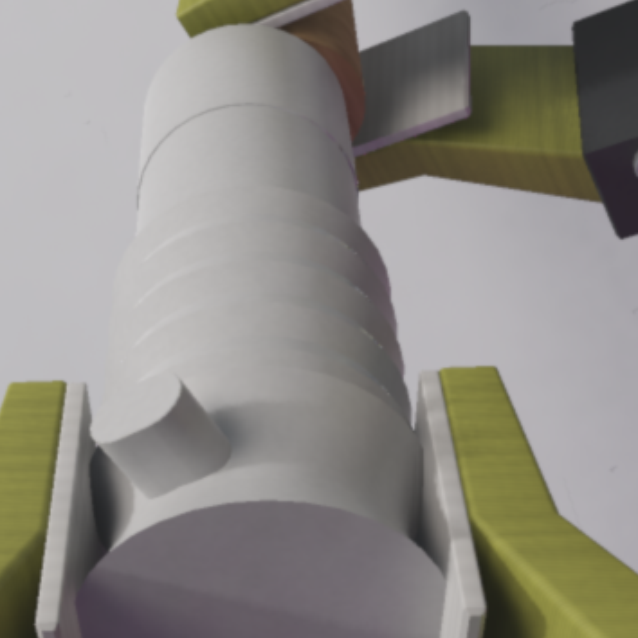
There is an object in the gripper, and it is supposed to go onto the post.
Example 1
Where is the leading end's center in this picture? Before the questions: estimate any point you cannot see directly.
[245, 121]
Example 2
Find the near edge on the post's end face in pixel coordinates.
[283, 38]
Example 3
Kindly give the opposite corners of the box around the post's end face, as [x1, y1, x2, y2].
[206, 38, 365, 173]
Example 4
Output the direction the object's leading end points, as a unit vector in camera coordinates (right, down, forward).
[-0.03, -0.70, 0.71]
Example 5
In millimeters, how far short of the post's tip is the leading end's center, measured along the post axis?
2.3 mm
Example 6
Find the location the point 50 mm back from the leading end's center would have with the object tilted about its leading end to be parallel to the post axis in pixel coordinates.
[254, 409]
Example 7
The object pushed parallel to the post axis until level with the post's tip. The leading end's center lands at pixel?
[244, 110]
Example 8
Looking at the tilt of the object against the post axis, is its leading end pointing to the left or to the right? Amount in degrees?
0 deg
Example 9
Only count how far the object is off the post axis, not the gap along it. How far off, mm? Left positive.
5.4 mm
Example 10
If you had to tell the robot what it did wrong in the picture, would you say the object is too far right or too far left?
I'd say it's too far left.
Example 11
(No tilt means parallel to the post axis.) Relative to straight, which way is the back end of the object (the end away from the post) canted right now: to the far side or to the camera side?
Camera side
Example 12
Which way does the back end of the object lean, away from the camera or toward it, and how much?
Toward the camera, 8 degrees.
